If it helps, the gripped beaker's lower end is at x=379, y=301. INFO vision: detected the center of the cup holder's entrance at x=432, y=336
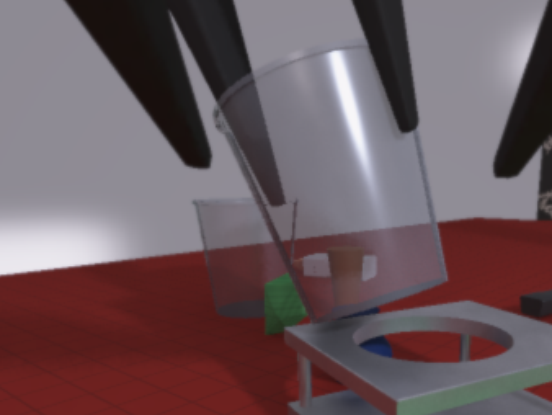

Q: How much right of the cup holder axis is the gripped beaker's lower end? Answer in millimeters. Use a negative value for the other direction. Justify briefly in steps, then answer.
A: Bottom at x=379, y=301, cup holder at x=432, y=336
Gap along the axis ≈ 10.6 mm
Pushed straight in, it lands at x=379, y=328
Its miss has a component of 52.8 px left
Scale that way ≈ 2.71 px/mm
Offset = 52.8 / 2.71 = 19.5 mm
Answer: -19.5
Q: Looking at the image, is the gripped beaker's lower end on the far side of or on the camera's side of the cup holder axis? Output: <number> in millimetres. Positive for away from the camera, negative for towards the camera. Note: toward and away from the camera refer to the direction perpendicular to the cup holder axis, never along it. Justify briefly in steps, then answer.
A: Bottom at x=379, y=301, cup holder at x=432, y=336
Gap along the axis ≈ 10.6 mm
Pushed straight in, it lands at x=379, y=328
Its miss has a component of 6.5 px away from the camera
Scale that way ≈ 0.76 px/mm
Offset = 6.5 / 0.76 = 8.6 mm
Answer: 8.6
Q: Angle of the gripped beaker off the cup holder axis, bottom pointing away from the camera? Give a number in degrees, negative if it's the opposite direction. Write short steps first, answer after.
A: If it were straight, the gripped beaker would be seen about 77° from end-on
It's seen about 87° from end-on
Its rear end leans 87 - 77 = 10° away from the camera, so its bottom points towards the camera
Answer: -10
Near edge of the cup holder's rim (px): x=436, y=362
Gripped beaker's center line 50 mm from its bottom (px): x=337, y=171
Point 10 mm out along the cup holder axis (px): x=433, y=309
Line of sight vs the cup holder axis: 73°
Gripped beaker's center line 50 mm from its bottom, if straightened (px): x=379, y=161
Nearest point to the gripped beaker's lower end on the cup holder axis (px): x=433, y=307
